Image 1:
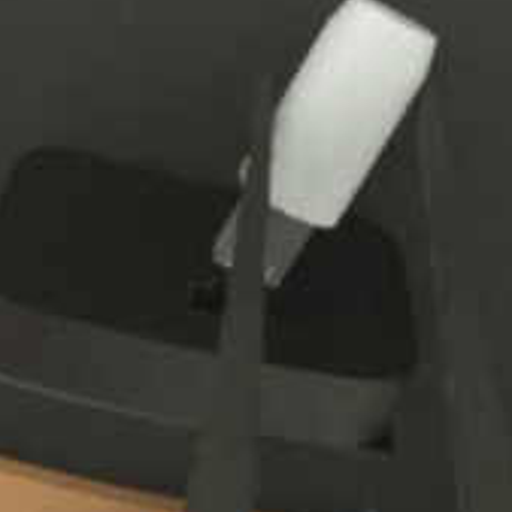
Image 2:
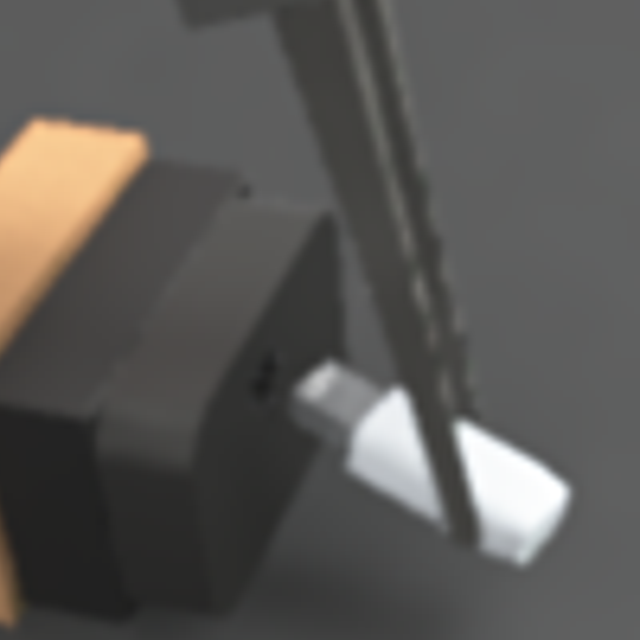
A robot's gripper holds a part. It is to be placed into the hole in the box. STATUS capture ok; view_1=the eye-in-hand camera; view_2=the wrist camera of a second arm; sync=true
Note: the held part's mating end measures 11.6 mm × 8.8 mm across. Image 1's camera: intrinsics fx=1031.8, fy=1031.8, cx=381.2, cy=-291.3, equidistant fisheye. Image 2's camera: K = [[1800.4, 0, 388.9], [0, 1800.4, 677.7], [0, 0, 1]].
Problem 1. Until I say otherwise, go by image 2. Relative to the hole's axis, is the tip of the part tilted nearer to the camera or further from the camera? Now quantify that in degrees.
4° further

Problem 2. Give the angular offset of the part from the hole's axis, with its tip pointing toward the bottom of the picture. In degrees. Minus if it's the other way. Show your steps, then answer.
Tip at (308, 389)
50 mm back along its center line: (535, 522)
If it were straight, that would be at (570, 434)
The difference has a component of 92.1 px toward the bottom of the picture
At about 5.6 px/mm, that's 92.1 / 5.6 = 16.4 mm
Its back end leans asin(16.4 / 50) = 19° that way, so its tip points toward the top of the picture
=> -19

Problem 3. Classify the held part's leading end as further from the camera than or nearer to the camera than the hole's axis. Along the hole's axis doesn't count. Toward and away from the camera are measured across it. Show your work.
Image 2: tip at (308, 389), hole at (265, 377)
Image 1: tip at (243, 267), hole at (225, 304)
Let g be the gap along the axis, d the offset away from image 2's camera, and s the offset downward in image 2
s ≈ 0.8 mm
In image 2 it looks 8.4 mm out along the axis: 0.94 g + 0.33 d = 8.4
In image 1 it looks 1.2 mm across the axis (right is positive): -0.84 d + 0.55 s = 1.2
Solving: g = 9.3 mm, d = -0.9 mm
=> Nearer
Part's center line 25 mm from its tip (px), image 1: (314, 152)
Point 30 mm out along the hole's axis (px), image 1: (264, 172)
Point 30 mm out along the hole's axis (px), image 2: (417, 403)
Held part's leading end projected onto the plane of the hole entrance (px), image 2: (262, 381)
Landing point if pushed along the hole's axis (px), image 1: (232, 305)
